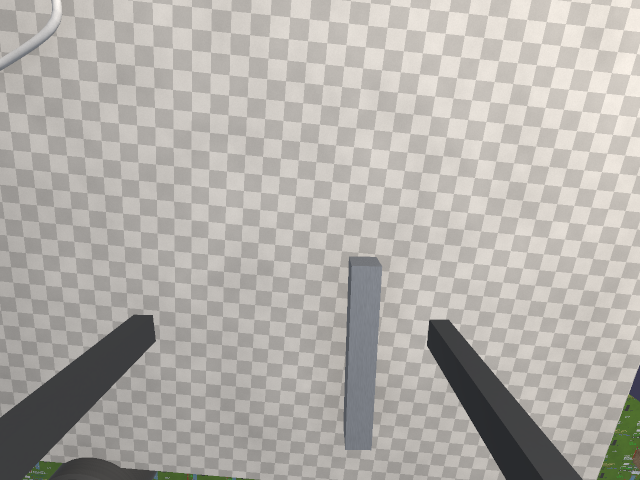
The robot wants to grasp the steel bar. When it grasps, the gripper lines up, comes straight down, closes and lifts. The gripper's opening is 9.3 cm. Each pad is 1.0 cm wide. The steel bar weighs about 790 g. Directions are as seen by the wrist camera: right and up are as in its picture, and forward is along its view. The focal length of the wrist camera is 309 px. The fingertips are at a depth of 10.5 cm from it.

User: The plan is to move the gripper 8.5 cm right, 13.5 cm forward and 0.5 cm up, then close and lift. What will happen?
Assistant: A finger hits the steel bar on the way in.

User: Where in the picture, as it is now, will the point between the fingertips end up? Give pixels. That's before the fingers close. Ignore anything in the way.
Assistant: [415, 273]

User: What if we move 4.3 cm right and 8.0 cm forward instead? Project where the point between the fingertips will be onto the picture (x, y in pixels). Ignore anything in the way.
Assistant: [374, 291]

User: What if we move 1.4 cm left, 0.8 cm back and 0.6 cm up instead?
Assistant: [244, 318]

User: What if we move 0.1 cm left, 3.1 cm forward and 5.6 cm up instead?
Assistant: [295, 182]

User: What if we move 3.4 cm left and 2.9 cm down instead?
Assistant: [190, 413]
